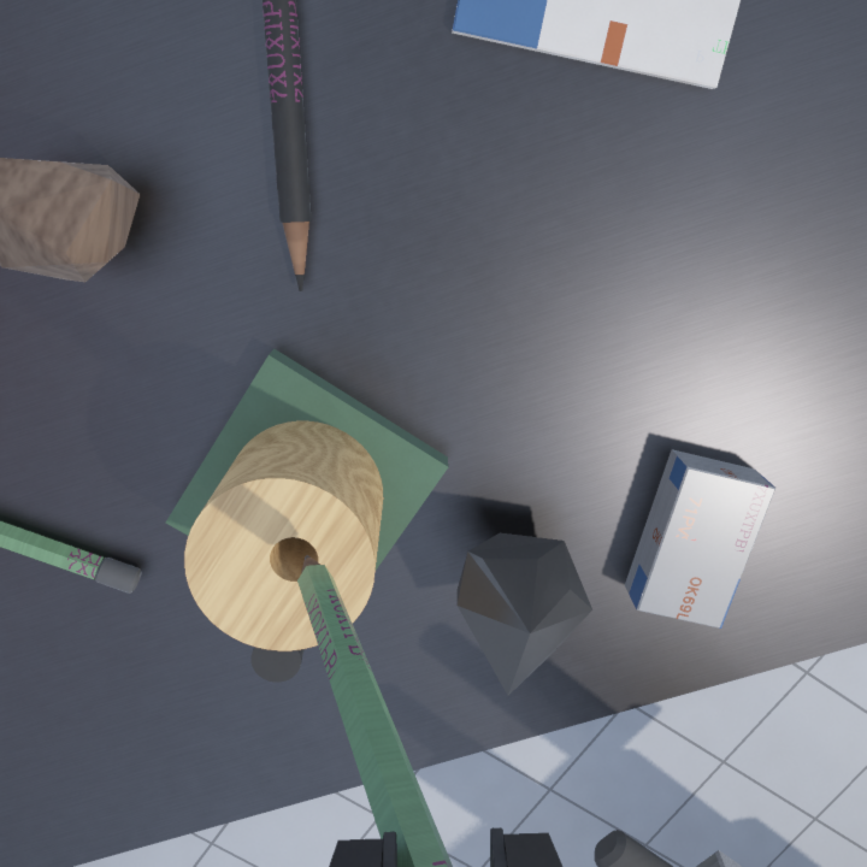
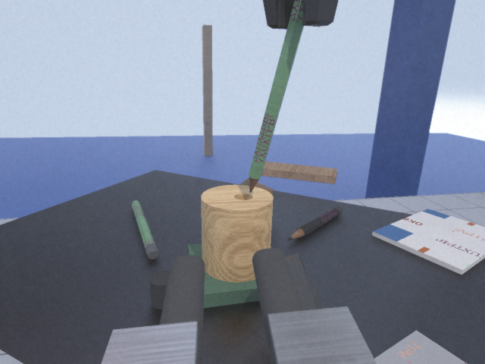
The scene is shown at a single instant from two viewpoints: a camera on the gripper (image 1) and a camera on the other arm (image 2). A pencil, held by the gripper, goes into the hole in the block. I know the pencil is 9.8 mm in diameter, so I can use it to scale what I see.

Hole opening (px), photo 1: [294, 559]
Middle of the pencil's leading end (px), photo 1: [307, 556]
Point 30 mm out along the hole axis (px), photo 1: [277, 610]
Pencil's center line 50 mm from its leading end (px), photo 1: [340, 648]
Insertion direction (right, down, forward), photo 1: [-0.01, -0.29, 0.96]
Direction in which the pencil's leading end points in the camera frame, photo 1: [-0.29, -0.29, 0.91]
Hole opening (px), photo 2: [243, 196]
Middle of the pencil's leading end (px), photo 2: [250, 192]
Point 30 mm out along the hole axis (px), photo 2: [244, 158]
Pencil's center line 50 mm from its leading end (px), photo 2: [266, 131]
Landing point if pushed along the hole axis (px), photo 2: [250, 197]
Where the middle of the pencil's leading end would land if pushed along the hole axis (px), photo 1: [308, 550]
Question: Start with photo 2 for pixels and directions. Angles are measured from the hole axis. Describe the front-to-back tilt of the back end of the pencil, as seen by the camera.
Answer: Leaning toward the camera
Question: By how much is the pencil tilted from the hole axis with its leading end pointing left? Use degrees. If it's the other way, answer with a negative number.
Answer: 12
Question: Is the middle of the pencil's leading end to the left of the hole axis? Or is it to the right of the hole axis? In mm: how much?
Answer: Right, 5.1 mm
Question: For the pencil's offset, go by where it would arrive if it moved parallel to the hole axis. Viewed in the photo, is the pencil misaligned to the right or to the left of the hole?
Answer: Right
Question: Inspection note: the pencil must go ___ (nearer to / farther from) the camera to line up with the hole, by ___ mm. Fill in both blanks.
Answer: Farther from, 0.9 mm
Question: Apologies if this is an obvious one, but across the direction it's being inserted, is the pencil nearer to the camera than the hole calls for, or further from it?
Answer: nearer
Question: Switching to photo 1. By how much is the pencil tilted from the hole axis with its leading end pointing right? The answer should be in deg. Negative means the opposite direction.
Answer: -16
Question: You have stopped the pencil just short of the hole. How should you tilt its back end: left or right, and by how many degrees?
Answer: Left, 16°
